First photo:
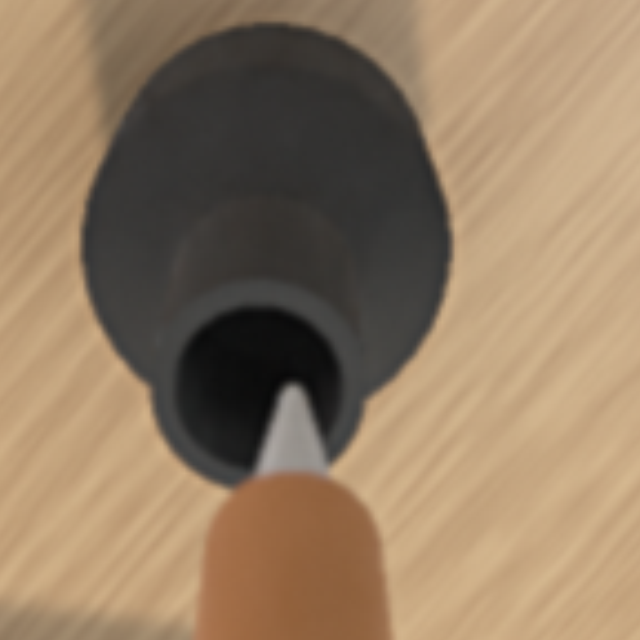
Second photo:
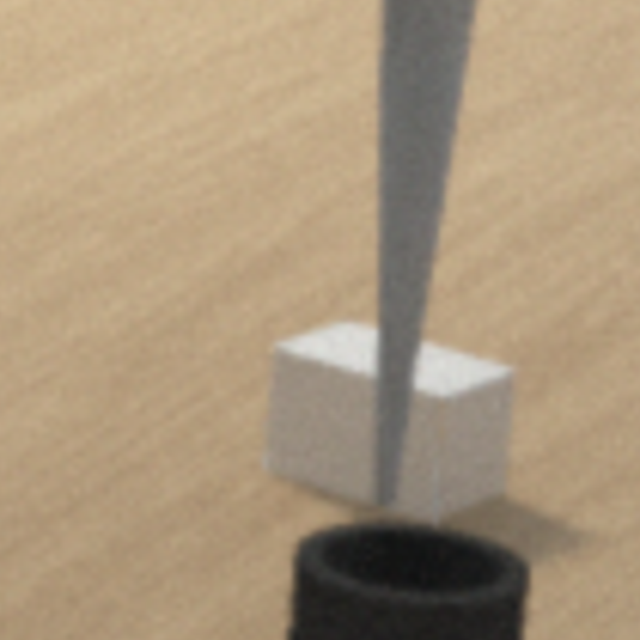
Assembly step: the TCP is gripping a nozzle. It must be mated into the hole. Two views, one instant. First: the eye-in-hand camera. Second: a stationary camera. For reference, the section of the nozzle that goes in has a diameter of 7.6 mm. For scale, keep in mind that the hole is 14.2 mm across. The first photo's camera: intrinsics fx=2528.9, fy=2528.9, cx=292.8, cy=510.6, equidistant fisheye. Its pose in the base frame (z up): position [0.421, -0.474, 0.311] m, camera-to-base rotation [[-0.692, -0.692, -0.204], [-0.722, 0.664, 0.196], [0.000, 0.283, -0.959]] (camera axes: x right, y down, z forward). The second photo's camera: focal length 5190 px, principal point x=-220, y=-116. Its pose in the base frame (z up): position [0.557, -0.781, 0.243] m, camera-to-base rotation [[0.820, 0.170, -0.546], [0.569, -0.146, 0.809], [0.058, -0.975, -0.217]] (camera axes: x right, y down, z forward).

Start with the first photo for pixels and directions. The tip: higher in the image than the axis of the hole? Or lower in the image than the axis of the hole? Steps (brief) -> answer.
Tip at x=293, y=395, hole at x=258, y=388
Gap along the axis ≈ 5.1 mm
Pushed straight in, it lands at x=293, y=380
Its miss has a component of 7.6 px up in the image
Scale that way ≈ 11.83 px/mm
Offset = 7.6 / 11.83 = 0.6 mm
Answer: Higher
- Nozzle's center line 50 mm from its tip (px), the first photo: x=293, y=590
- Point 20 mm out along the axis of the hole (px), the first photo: x=254, y=451
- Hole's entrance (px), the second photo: x=412, y=561
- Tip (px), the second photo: x=384, y=502
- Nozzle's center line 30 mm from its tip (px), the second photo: x=417, y=123
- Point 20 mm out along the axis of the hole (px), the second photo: x=434, y=312
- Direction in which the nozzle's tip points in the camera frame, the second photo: [-0.06, 0.97, 0.22]
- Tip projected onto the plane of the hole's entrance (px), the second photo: x=379, y=564
